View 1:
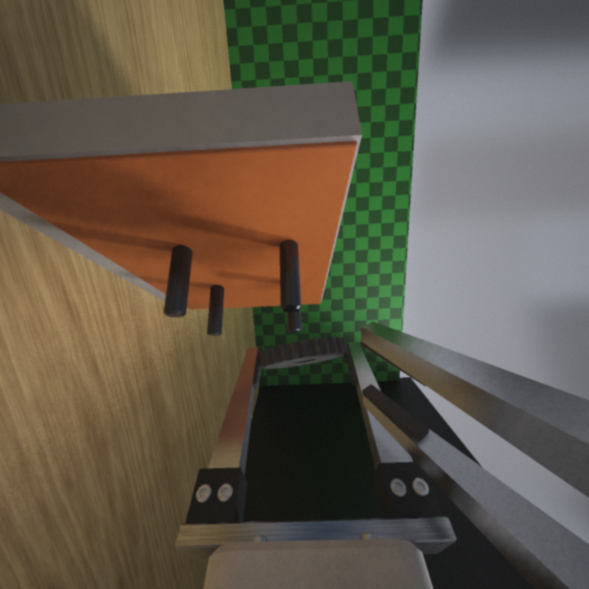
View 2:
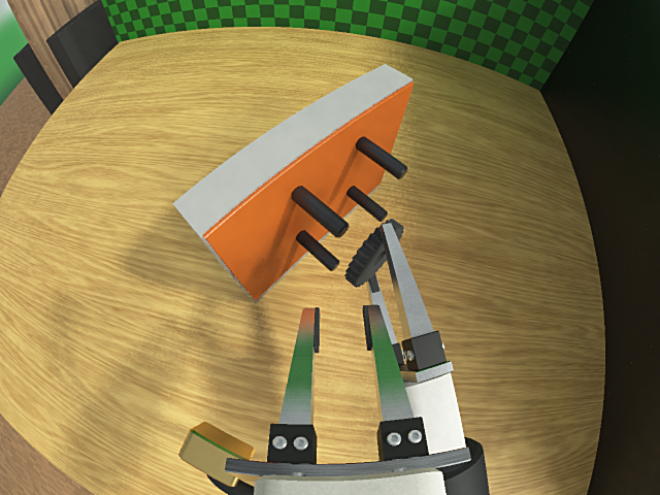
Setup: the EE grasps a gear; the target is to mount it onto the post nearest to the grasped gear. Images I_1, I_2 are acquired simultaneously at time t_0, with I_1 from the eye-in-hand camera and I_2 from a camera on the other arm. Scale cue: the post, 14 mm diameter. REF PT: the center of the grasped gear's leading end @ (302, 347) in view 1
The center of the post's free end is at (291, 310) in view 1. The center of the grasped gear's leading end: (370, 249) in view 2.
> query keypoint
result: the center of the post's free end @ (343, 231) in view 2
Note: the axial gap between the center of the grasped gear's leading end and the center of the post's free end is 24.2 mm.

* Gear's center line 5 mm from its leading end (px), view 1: (303, 355)
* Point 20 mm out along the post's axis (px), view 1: (292, 340)
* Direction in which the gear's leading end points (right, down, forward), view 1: [-0.16, -0.93, 0.34]
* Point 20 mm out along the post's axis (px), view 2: (364, 249)
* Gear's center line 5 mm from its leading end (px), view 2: (376, 254)
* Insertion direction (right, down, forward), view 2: [-0.73, -0.64, 0.23]
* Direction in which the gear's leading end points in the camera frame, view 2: [-0.72, -0.60, 0.35]
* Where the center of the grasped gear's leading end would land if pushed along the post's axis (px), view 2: (344, 228)
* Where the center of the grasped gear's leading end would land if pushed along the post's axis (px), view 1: (300, 309)

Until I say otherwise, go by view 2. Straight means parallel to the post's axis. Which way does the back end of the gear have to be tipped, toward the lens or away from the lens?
Away from the lens

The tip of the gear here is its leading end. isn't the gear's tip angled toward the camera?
no

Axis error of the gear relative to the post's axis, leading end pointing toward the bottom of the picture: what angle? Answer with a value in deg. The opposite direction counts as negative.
2

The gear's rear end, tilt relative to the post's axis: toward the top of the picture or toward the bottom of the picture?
Up

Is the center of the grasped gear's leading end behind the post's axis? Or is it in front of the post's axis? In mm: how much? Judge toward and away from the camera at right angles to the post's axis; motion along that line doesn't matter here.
In front, 5.7 mm
